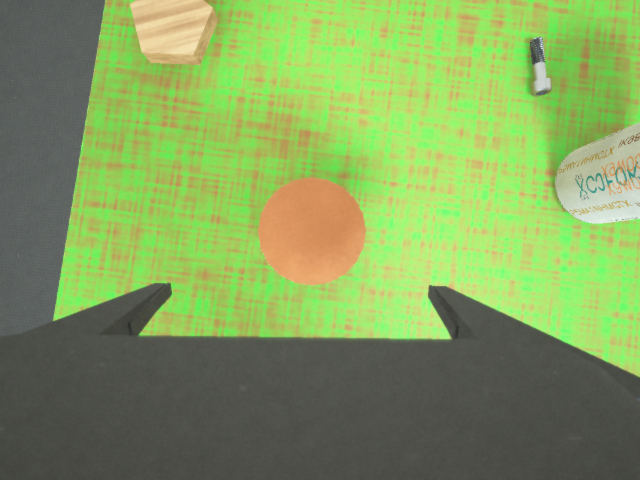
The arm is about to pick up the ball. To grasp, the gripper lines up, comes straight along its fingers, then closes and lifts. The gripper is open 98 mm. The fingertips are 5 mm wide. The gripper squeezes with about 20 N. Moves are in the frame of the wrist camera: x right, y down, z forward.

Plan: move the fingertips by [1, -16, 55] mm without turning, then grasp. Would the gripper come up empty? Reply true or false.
true

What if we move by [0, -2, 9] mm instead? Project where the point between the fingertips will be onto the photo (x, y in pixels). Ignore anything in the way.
[300, 281]

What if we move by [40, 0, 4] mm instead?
[401, 289]

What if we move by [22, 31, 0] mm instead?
[355, 372]

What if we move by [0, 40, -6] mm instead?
[298, 401]

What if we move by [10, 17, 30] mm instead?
[323, 317]

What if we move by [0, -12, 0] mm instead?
[300, 258]

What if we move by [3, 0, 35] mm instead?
[309, 279]

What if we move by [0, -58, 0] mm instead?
[299, 138]
